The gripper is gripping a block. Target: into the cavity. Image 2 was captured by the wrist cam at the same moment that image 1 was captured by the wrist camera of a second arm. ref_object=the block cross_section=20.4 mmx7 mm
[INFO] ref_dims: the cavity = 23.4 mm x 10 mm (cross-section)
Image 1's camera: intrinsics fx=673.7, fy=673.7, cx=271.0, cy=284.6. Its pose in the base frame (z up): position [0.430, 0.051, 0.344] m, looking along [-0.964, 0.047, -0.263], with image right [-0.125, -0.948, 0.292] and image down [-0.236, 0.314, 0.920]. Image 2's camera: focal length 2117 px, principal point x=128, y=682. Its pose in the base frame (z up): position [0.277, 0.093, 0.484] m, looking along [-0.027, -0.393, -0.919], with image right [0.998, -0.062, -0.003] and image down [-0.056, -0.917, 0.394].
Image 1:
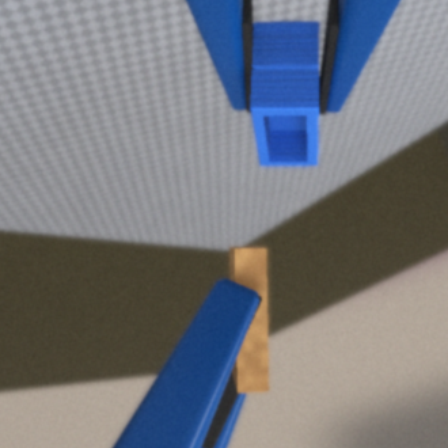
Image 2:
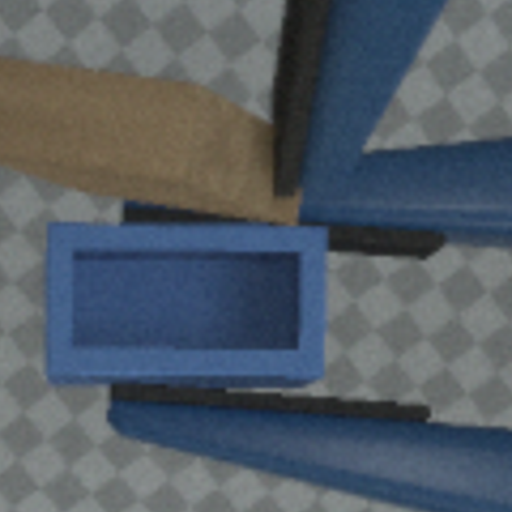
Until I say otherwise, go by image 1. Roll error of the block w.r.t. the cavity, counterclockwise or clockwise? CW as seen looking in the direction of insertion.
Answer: Clockwise
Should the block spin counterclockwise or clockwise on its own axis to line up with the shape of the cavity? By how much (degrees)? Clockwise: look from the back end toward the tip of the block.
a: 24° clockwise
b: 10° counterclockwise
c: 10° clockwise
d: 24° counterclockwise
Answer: b
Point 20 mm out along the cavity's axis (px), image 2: x=196, y=279
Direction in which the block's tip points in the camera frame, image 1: [-0.02, -1.00, -0.08]
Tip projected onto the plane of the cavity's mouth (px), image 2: x=180, y=211
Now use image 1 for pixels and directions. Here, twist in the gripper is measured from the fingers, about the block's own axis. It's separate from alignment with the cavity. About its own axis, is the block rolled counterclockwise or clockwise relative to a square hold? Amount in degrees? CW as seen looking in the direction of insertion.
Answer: Clockwise, 10°
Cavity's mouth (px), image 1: x=286, y=140
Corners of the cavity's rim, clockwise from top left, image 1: x=262, y=115, x=306, y=115, x=307, y=162, x=269, y=162
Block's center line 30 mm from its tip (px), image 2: x=72, y=118
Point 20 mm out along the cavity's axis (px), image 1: x=285, y=217
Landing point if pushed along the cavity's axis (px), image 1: x=250, y=141
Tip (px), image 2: x=194, y=169
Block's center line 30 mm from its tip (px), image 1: x=249, y=373
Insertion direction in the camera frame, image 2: [-0.02, -0.08, 1.00]
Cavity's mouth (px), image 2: x=186, y=299
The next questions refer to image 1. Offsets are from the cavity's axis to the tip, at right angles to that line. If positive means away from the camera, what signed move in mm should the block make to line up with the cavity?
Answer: -1 mm
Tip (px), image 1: x=246, y=247
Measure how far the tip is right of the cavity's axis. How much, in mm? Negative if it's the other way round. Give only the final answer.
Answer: -9
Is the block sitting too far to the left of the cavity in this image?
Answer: Yes
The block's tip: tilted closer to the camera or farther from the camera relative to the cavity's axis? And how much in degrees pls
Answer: Closer, 21°
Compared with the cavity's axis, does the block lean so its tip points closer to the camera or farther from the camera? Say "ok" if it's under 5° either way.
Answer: Closer
